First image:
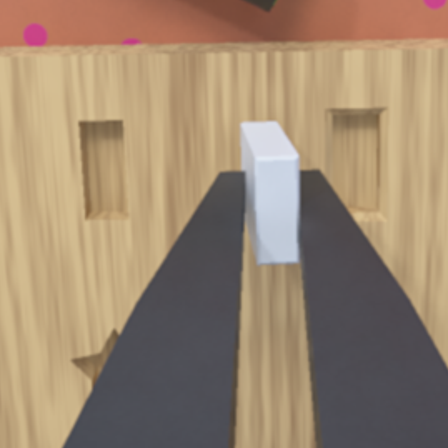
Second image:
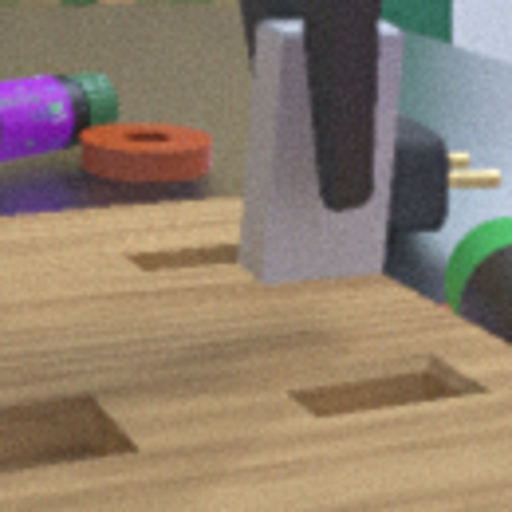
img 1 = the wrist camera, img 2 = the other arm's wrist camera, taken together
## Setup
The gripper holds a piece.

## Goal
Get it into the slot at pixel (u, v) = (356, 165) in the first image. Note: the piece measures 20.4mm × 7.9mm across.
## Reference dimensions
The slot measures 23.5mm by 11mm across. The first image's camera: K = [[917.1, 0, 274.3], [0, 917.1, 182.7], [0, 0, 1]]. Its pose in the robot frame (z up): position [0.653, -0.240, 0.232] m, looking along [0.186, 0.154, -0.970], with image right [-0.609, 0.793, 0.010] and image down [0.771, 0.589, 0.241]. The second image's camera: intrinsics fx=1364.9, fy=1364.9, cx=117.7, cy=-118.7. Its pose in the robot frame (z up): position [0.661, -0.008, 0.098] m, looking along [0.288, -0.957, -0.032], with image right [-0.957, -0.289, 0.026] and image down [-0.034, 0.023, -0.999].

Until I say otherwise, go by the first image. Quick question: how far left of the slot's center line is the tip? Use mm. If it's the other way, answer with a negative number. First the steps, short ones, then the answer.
Tip at x=259, y=167, slot at x=356, y=165
Gap along the axis ≈ 8.3 mm
Pushed straight in, it lands at x=259, y=159
Its miss has a component of 97.2 px left
Scale that way ≈ 4.33 px/mm
Offset = 97.2 / 4.33 = 22.4 mm
Answer: +22.4
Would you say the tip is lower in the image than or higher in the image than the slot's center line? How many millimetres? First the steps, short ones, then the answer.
Tip at x=259, y=167, slot at x=356, y=165
Gap along the axis ≈ 8.3 mm
Pushed straight in, it lands at x=259, y=159
Its miss has a component of 6.9 px up in the image
Scale that way ≈ 4.22 px/mm
Offset = 6.9 / 4.22 = 1.6 mm
Answer: higher, 1.6 mm
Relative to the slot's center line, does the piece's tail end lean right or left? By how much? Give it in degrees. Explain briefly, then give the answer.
Tip at x=259, y=167
30 mm back along its center line: x=273, y=200
If it were straight, that would be at x=258, y=202
The difference has a component of 15.3 px right
At about 5.26 px/mm, that's 15.3 / 5.26 = 2.9 mm
Its tail end leans asin(2.9 / 30) = 6° that way, so its tip points left
Answer: right, 6 degrees
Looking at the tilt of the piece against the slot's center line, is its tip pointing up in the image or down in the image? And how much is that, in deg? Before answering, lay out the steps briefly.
Tip at x=259, y=167
30 mm back along its center line: x=273, y=200
If it were straight, that would be at x=258, y=202
The difference has a component of 1.5 px up in the image
At about 5.08 px/mm, that's 1.5 / 5.08 = 0.3 mm
Its tail end leans asin(0.3 / 30) = 1° that way, so its tip points down in the image
Answer: down, 1 degree
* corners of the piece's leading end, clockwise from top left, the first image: x=242, y=125, x=273, y=123, x=275, y=208, x=245, y=209
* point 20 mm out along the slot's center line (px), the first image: x=365, y=187
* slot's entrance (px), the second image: x=377, y=383
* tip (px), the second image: x=309, y=271
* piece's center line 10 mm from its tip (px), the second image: x=315, y=207
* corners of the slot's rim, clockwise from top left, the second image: x=281, y=379, x=426, y=358, x=474, y=388, x=322, y=411
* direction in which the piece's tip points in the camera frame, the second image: [-0.07, 0.99, 0.12]
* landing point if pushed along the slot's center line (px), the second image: x=307, y=325
